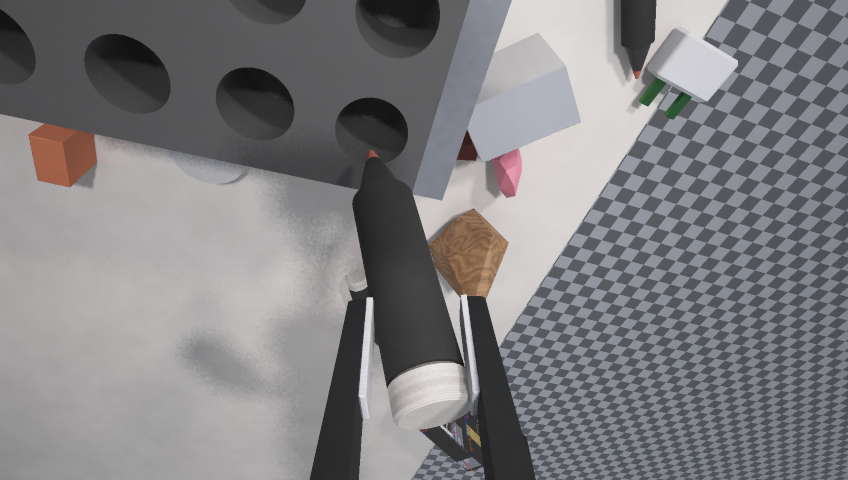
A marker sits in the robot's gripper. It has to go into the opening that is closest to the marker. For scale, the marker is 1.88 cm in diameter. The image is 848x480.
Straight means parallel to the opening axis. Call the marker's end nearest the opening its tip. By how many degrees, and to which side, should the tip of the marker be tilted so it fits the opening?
14° to the right
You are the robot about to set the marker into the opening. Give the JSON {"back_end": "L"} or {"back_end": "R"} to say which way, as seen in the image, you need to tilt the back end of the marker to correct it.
{"back_end": "L"}
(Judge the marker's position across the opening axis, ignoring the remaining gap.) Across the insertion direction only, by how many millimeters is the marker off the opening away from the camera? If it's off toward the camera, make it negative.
+2.4 mm
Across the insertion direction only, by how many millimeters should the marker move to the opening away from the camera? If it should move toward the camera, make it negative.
-2.4 mm
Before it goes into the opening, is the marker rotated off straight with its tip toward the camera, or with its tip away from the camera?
It's rotated with its tip toward the camera.
